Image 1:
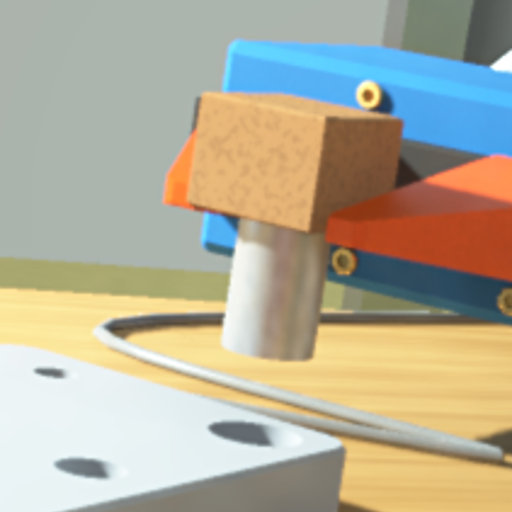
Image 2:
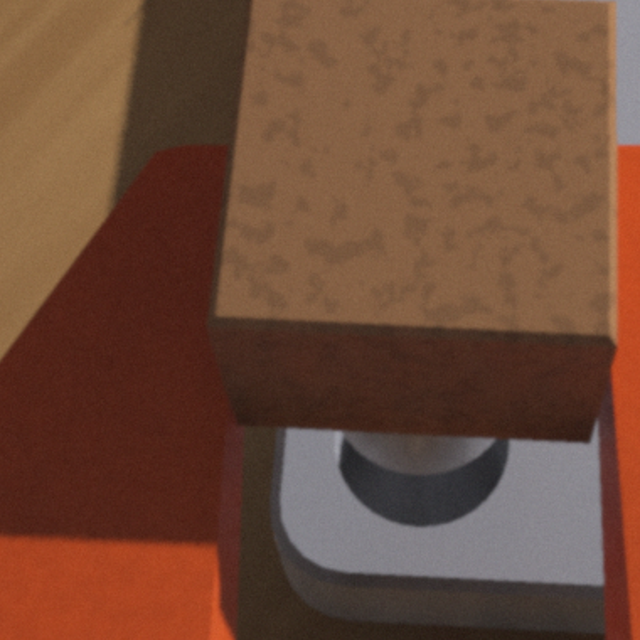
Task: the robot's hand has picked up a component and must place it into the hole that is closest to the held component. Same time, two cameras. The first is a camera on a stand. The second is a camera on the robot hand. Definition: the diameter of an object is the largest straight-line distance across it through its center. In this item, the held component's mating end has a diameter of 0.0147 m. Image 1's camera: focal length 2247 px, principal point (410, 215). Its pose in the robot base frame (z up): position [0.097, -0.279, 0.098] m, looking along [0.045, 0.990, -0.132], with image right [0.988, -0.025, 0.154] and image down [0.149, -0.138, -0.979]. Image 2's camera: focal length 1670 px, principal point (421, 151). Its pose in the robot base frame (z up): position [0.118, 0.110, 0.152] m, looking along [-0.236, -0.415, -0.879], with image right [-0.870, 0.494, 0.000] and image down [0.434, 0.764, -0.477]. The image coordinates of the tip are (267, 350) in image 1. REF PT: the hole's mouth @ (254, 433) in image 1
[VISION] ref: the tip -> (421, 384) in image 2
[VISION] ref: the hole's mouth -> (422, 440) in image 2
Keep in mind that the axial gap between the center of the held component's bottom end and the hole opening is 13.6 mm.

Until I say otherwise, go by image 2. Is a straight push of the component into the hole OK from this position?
Yes. It's lined up and straight, so push it straight in.
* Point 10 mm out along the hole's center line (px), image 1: (263, 372)
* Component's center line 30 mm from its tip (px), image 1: (296, 162)
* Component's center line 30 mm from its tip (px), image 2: (421, 219)
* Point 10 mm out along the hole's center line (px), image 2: (422, 400)
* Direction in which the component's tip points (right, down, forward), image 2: [0.00, 0.47, 0.88]
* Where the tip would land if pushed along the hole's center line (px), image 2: (421, 440)
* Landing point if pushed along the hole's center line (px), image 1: (255, 434)
